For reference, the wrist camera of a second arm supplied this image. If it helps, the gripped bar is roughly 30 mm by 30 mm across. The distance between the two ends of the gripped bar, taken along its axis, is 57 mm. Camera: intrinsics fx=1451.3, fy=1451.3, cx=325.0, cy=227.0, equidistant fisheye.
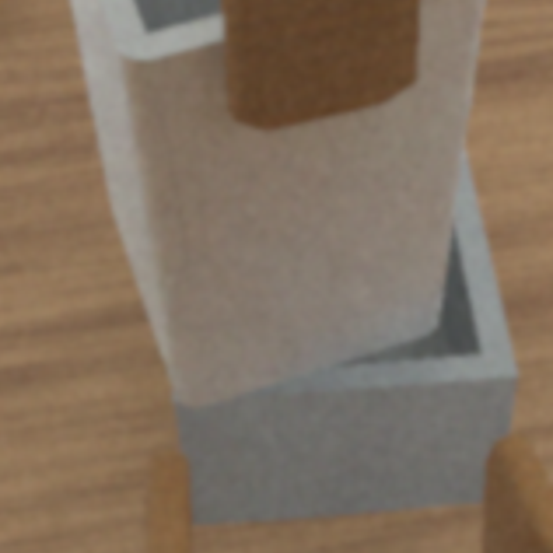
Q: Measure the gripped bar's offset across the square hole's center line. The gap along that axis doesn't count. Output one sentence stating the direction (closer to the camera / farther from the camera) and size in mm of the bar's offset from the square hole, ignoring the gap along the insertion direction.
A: The bar is 2.6 mm closer to the camera.

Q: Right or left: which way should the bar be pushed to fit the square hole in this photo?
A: It should be pushed to the right.

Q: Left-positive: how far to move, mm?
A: -6.9 mm

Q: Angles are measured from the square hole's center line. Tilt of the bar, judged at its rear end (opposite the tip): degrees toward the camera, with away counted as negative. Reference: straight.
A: 13°

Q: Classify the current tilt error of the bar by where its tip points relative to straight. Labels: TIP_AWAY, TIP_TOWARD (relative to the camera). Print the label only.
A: TIP_AWAY

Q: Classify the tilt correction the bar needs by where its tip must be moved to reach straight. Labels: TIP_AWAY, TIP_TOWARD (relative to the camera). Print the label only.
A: TIP_TOWARD

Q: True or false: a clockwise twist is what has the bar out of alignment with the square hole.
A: False

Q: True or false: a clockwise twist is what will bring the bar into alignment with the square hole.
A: True

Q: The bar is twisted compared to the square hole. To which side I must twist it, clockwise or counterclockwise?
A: Clockwise
